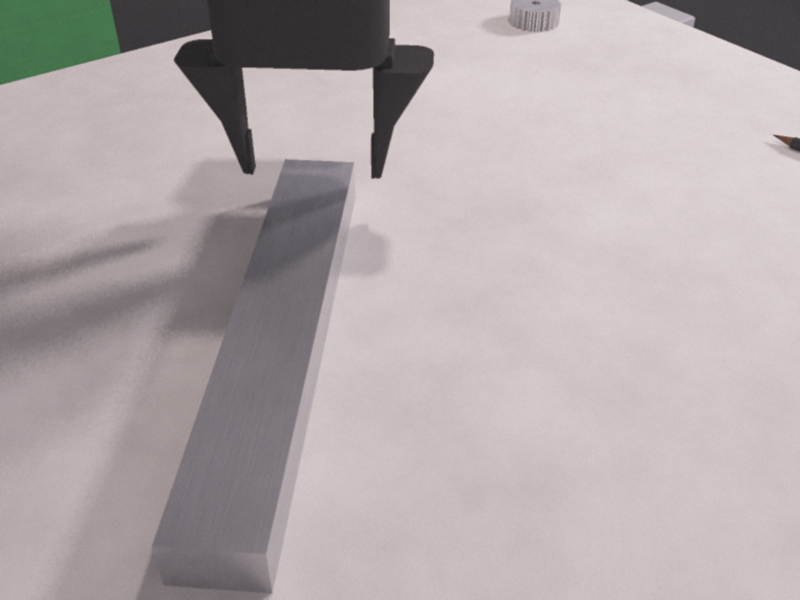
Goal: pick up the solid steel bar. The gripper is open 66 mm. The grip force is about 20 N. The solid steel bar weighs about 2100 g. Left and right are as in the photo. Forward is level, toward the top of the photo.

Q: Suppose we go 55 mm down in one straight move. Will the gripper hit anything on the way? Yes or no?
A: Yes
